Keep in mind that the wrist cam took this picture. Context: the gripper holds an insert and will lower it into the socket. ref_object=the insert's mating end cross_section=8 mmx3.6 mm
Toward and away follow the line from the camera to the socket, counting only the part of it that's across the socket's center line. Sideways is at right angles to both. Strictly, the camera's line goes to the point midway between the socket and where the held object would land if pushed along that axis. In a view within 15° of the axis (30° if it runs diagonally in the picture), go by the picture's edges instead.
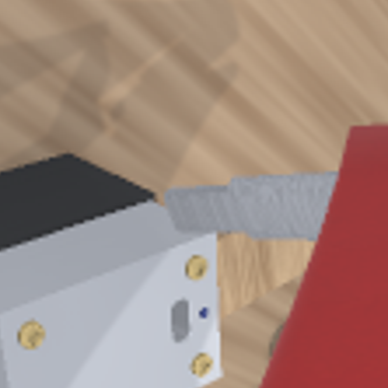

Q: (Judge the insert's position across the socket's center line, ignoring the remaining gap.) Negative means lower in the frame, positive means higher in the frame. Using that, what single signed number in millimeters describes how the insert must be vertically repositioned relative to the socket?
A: -17.7 mm
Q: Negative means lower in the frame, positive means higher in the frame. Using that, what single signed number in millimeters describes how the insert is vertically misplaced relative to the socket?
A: +17.7 mm
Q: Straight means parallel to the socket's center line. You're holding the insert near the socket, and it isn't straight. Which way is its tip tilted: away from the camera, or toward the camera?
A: away
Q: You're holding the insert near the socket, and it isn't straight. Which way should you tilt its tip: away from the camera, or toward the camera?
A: toward
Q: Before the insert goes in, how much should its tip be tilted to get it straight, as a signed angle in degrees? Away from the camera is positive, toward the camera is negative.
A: -11°
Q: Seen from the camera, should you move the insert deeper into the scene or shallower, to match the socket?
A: Deeper
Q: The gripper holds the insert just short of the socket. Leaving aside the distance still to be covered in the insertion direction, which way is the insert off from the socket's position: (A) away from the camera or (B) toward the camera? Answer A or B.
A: B
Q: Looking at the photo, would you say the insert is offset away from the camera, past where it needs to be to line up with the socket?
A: No
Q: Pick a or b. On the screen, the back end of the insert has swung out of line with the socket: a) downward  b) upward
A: b
